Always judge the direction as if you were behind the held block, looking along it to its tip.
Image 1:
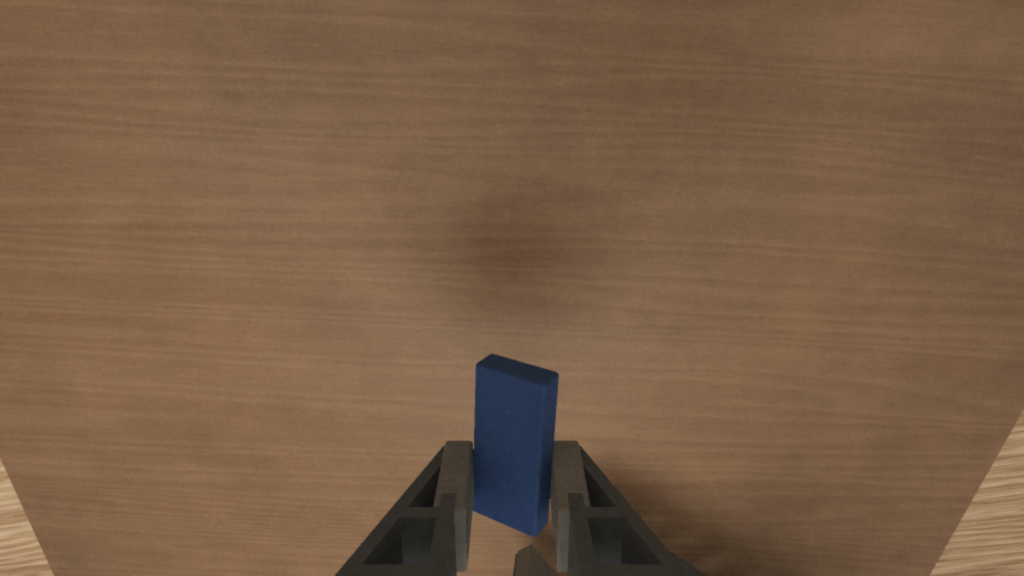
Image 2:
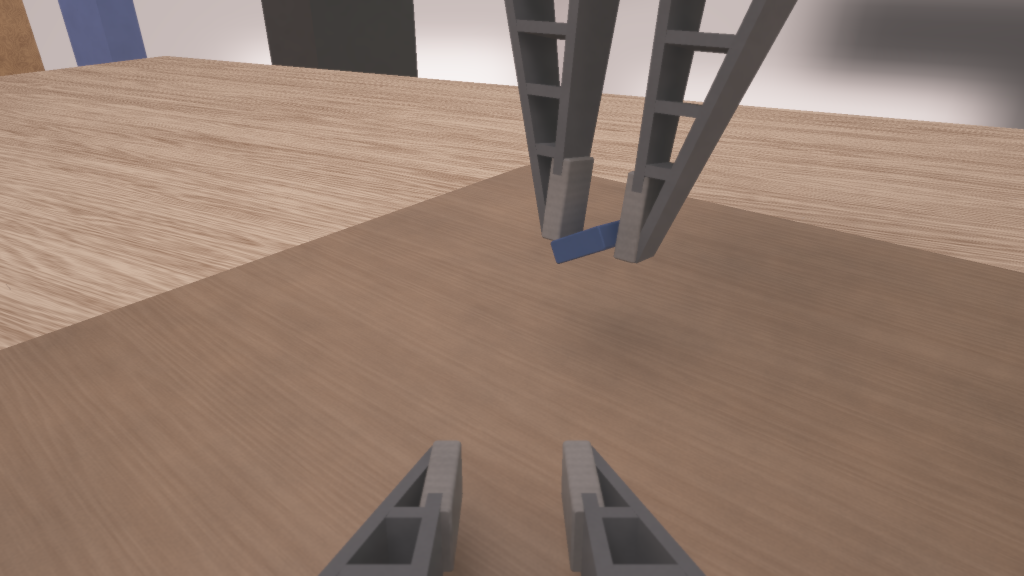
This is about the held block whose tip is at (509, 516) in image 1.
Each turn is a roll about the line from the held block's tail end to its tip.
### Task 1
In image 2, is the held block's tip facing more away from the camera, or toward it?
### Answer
Toward
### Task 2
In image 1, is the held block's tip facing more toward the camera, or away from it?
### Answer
Away
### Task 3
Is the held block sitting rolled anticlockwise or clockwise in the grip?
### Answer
Clockwise
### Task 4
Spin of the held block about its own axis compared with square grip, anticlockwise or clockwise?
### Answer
Clockwise
